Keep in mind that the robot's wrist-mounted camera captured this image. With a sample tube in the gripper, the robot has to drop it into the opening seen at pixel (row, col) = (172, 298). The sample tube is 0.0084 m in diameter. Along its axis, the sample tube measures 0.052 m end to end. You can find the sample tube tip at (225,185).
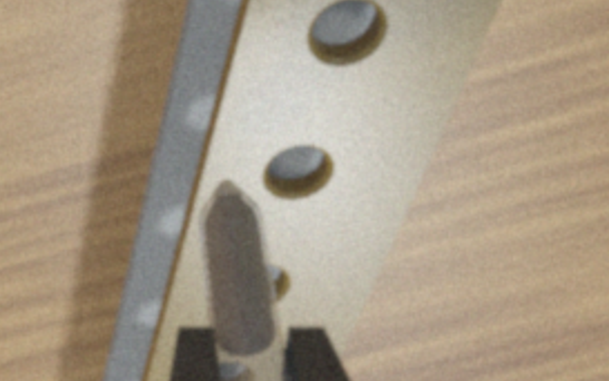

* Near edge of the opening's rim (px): (293,150)
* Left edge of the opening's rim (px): (267,180)
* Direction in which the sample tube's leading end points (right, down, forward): [0.00, -0.70, 0.72]
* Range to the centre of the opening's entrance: 17.3 cm
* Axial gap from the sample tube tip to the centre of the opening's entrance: 8.0 mm
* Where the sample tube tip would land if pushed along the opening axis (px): (217,147)
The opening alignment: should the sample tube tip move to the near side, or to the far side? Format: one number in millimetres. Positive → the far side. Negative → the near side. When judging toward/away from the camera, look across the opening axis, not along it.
8.4
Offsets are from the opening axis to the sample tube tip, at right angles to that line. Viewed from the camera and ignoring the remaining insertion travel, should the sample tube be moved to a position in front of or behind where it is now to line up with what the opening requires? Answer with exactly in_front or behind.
behind
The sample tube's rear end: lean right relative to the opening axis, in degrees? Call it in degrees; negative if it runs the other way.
-2
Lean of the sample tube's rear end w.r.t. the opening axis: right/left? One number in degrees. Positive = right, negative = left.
-2
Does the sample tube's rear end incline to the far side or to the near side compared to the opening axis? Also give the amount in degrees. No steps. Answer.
Near side, 6°
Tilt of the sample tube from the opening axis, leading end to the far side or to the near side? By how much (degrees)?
Far side, 6°
